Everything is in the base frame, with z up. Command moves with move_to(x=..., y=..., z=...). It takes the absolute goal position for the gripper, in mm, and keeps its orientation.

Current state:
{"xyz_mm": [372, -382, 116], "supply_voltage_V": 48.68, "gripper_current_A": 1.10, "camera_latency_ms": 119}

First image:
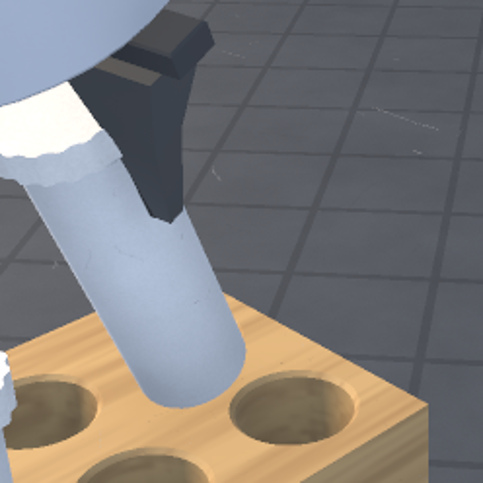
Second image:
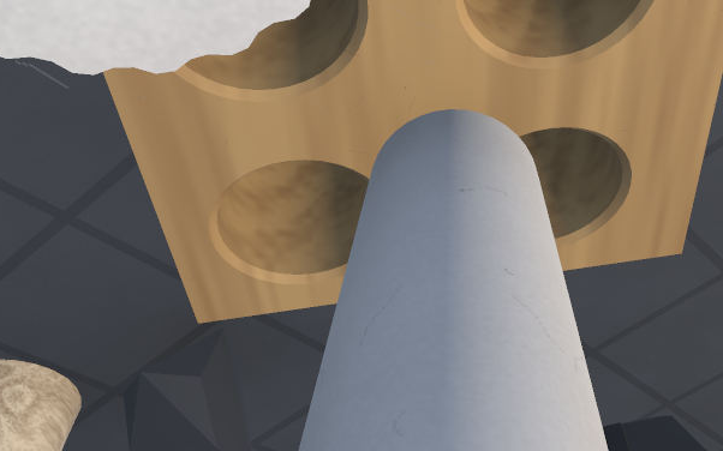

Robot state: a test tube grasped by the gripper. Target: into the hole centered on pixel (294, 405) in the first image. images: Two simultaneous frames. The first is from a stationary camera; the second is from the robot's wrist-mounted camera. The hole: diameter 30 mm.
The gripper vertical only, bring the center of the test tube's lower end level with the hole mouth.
move_to(x=372, y=-382, z=111)
